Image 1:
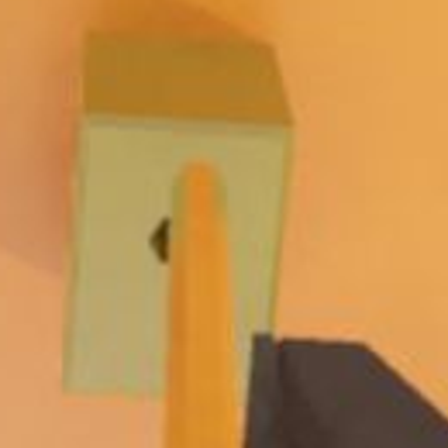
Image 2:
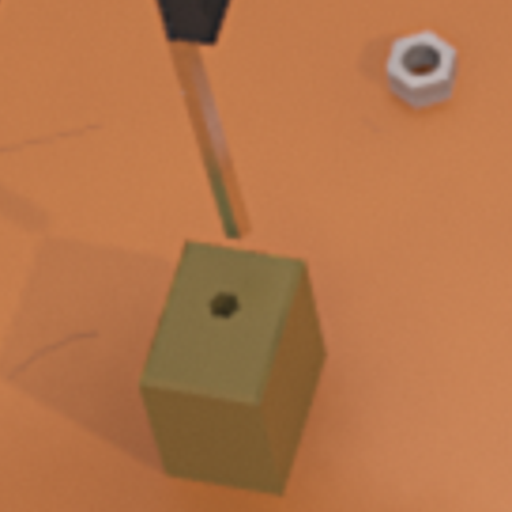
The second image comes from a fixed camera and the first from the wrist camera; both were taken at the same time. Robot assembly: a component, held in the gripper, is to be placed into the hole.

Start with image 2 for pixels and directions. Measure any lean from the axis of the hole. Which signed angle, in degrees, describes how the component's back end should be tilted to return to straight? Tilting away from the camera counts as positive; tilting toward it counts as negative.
-2°
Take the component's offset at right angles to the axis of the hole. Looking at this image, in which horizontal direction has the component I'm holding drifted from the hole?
To the right.
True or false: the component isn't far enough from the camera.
False
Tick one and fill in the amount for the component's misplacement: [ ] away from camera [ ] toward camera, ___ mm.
Away from camera, 6.7 mm
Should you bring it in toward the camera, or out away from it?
In toward the camera
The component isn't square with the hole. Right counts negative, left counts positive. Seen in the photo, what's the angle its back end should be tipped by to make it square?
-2°
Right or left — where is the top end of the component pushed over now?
It is pushed over to the left.
